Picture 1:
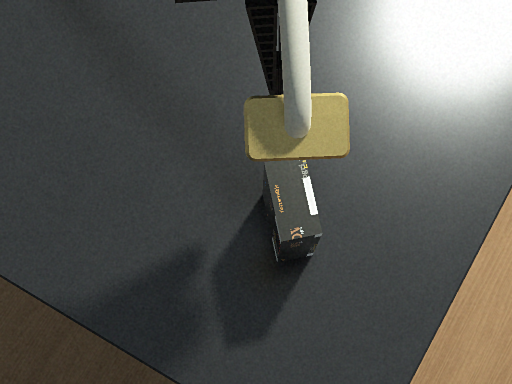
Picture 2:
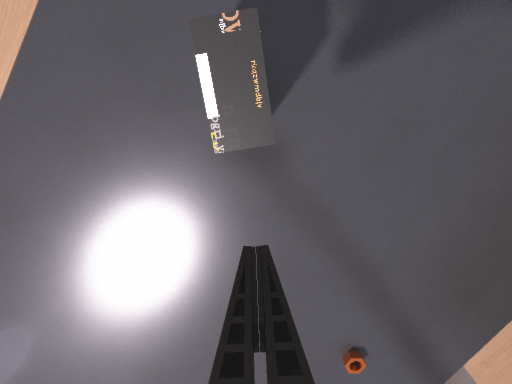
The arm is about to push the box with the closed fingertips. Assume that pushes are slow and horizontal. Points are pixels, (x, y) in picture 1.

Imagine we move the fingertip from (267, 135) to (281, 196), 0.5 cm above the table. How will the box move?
It slides along with almost no turn.
